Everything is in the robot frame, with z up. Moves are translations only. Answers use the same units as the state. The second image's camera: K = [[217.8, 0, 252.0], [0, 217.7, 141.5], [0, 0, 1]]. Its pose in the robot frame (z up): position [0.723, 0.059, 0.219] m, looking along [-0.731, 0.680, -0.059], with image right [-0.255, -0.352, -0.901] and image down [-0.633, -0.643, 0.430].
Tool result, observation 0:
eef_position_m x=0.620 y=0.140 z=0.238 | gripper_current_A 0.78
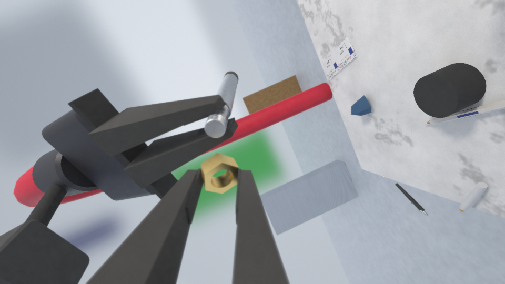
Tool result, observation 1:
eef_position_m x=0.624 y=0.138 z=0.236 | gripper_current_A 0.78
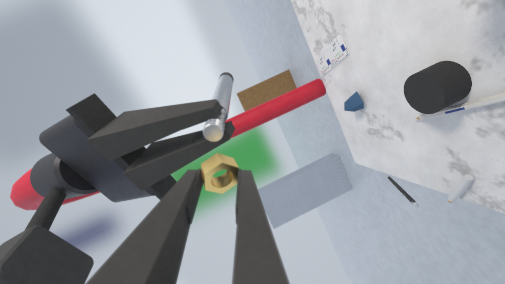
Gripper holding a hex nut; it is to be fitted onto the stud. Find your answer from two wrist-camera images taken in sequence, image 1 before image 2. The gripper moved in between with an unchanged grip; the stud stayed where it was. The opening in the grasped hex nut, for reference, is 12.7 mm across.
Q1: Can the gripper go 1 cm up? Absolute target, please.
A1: x=0.624 y=0.138 z=0.246
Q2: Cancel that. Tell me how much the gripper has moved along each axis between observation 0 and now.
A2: x=0.004 y=-0.002 z=-0.002
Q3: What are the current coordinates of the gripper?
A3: x=0.624 y=0.138 z=0.236
